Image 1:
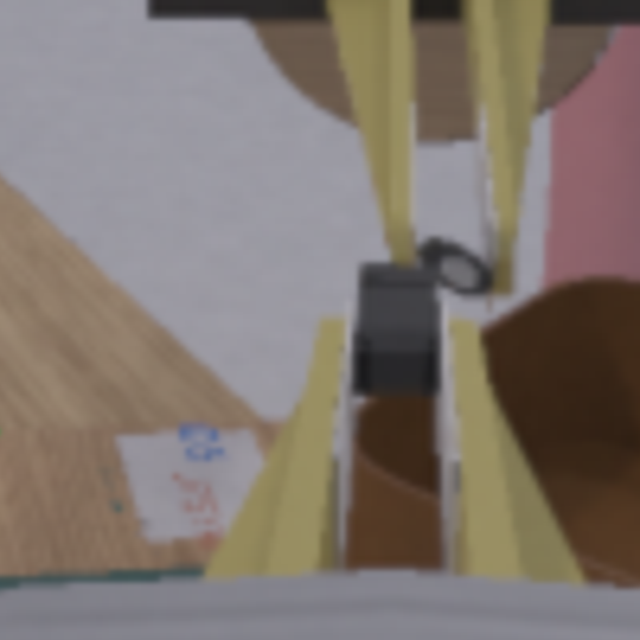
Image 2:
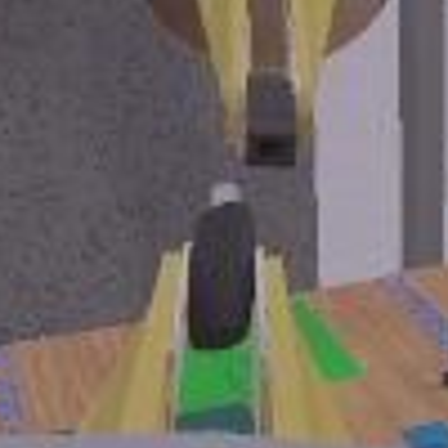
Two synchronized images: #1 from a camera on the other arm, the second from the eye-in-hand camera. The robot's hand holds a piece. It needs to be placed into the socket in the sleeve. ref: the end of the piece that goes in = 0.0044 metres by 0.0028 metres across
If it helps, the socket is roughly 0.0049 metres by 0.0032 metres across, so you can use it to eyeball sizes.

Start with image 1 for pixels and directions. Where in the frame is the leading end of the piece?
(459, 273)

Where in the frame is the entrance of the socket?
(398, 292)

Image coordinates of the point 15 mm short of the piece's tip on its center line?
(455, 268)

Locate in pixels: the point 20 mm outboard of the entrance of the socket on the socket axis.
(399, 243)

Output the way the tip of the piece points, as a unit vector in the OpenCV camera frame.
[-0.01, 0.00, -1.00]

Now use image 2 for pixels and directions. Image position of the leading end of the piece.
(225, 190)

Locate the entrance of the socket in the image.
(271, 150)

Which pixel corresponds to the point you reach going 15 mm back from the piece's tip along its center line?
(222, 261)

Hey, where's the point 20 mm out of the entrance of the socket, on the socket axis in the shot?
(272, 210)

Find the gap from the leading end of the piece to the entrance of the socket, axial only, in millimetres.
12.0

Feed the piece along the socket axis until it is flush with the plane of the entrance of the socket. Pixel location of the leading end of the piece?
(227, 155)

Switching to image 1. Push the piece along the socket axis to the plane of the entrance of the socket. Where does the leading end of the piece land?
(463, 305)

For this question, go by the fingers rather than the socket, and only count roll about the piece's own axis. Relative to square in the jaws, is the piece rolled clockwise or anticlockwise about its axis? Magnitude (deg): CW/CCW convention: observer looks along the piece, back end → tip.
Hard to tell from this view: somewhere between 23.0 degrees anticlockwise and 61.0 degrees anticlockwise. I'd look again from closer, or from another side.

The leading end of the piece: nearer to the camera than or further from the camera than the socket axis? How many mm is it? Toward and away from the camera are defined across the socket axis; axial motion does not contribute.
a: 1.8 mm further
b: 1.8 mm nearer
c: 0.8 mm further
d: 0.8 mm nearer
a

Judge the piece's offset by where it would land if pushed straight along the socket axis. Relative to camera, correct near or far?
Near

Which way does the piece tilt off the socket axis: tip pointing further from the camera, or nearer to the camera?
Nearer

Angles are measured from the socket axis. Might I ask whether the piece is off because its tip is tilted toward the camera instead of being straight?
Yes

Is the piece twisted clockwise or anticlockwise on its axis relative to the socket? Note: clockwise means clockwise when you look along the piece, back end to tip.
Anticlockwise
